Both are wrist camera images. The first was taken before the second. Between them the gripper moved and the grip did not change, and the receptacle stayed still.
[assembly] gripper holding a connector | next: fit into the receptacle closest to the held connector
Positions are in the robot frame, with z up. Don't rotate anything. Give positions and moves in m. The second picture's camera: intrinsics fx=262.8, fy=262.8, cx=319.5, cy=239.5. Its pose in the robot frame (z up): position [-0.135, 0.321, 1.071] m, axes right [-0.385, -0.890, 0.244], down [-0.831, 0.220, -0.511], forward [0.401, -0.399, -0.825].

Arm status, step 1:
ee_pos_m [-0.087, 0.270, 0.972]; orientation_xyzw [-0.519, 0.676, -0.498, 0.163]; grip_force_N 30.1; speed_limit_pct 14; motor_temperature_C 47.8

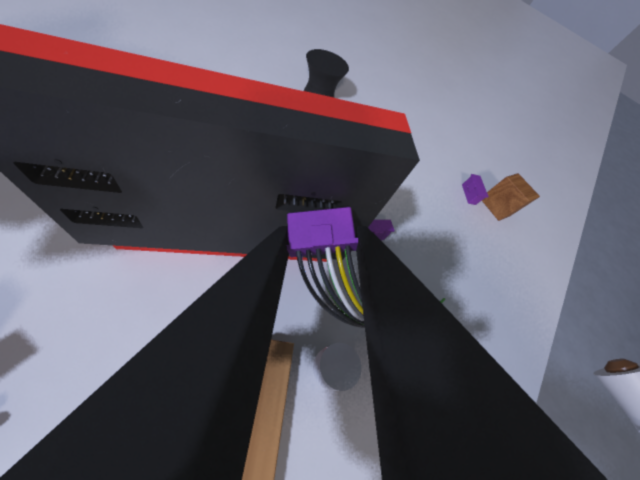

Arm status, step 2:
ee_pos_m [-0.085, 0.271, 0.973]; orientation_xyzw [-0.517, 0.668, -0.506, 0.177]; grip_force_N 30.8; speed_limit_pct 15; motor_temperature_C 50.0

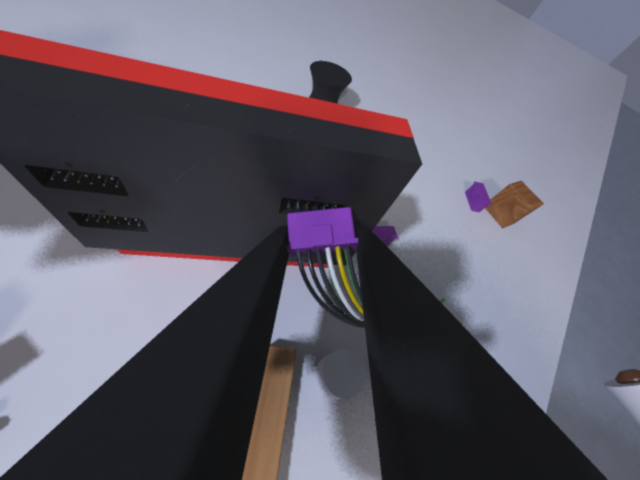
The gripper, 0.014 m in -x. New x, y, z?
[-0.099, 0.271, 0.973]
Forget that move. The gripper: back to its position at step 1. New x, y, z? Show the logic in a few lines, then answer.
Now at [-0.085, 0.271, 0.973]
Move by [-0.002, -0.001, -0.001]
x: -0.085 - 0.002 = -0.087
y: 0.271 - 0.001 = 0.270
z: 0.973 - 0.001 = 0.972
So: [-0.087, 0.270, 0.972]
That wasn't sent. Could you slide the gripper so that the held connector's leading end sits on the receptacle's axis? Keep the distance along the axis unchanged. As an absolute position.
[-0.084, 0.274, 0.975]
